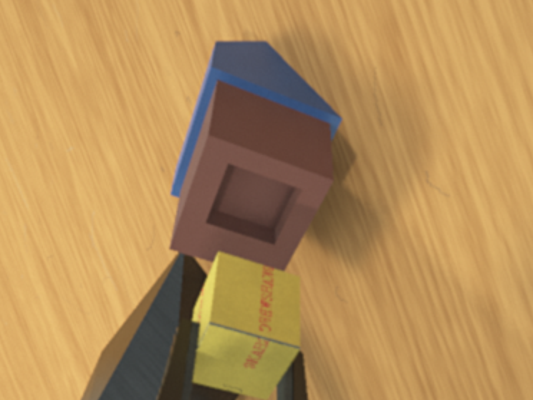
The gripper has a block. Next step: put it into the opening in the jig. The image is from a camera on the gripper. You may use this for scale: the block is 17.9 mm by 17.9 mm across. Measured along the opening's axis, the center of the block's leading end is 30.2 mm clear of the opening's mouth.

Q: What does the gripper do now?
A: It's lined up and straight, so slide it straight in.

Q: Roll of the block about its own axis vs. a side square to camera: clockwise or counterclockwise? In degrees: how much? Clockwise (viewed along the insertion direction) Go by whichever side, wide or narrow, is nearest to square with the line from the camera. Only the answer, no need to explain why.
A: 16° clockwise

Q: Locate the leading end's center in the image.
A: (246, 292)

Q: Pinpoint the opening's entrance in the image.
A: (252, 206)

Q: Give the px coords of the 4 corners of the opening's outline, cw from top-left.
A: (228, 163), (302, 189), (274, 245), (205, 222)

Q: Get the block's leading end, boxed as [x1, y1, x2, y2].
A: [194, 251, 300, 329]

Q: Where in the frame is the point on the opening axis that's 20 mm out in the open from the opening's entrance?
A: (248, 261)

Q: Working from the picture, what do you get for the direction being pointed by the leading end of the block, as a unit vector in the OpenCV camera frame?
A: [0.01, -0.76, 0.65]

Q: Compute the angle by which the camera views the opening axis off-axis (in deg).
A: 37

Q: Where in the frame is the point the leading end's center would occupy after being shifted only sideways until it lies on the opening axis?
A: (246, 292)
